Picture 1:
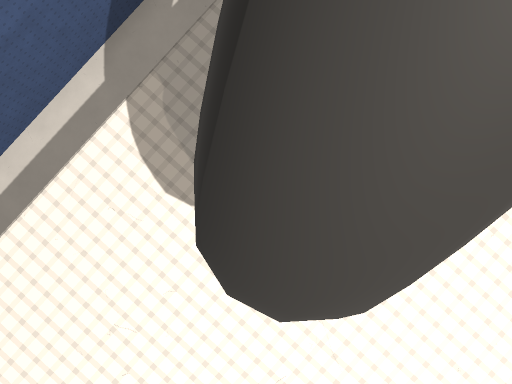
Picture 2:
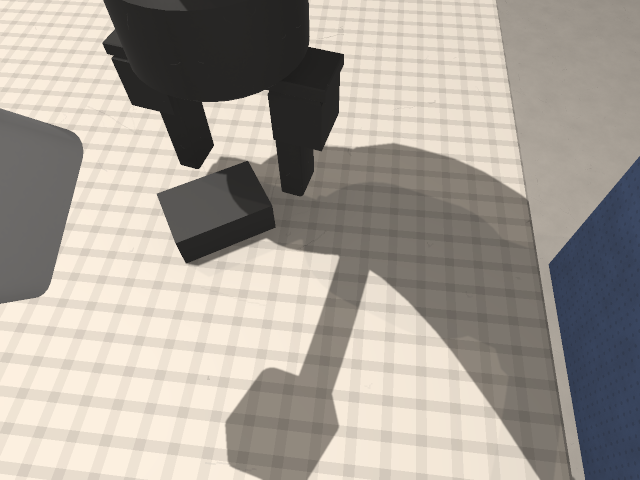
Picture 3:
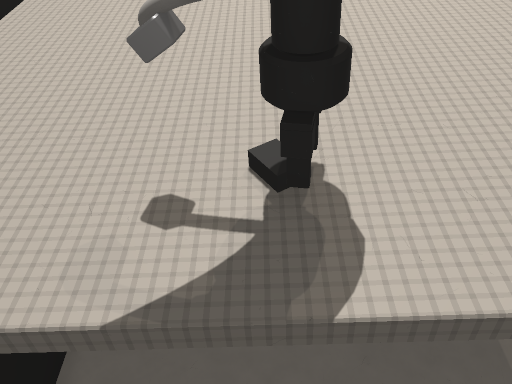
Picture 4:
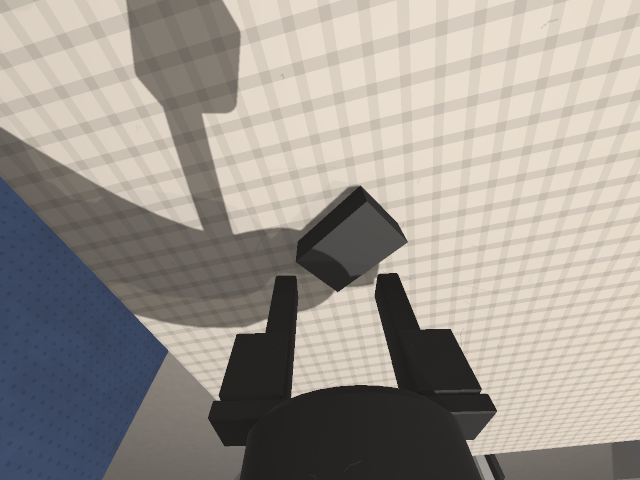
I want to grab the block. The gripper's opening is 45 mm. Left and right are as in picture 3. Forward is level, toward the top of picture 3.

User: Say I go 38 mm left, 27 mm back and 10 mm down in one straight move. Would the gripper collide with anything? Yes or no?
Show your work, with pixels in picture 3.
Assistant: Path of the gripper's tip: [303, 163] to [261, 193]
Height above the table: 18 mm to 8 mm
After 7 mm, a finger hits the block at [290, 149].
Answer: Yes
